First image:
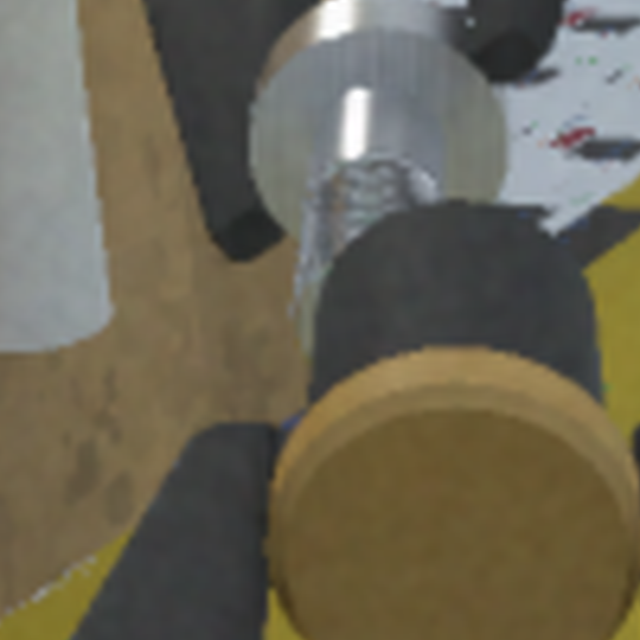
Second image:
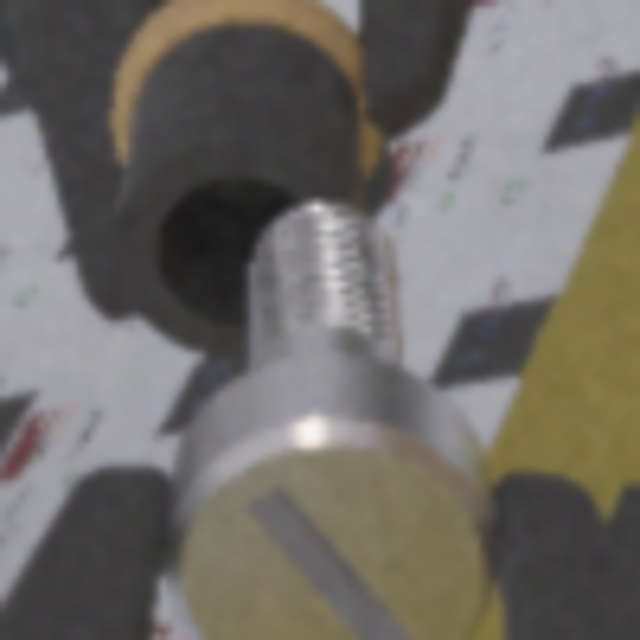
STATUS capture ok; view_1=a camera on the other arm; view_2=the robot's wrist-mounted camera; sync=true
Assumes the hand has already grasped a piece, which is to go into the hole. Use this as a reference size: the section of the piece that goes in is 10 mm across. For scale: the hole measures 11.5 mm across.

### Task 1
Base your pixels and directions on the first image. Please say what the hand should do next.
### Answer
Shift the piece 5 mm to the right and 3 mm toward the viewer. Then slide it straight in.
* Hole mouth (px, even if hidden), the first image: x=455, y=324
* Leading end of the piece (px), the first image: x=368, y=326
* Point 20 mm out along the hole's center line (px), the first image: x=454, y=190
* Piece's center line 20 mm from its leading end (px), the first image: x=376, y=202
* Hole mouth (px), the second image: x=239, y=252
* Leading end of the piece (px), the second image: x=325, y=265
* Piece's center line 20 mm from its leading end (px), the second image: x=328, y=413
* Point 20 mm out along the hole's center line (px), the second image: x=230, y=388
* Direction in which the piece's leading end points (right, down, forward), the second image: [-0.01, -0.43, 0.90]
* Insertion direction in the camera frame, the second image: [0.00, -0.41, 0.91]
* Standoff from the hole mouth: 5 mm
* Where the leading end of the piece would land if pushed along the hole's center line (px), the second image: x=325, y=236
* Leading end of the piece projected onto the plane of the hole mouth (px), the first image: x=366, y=361
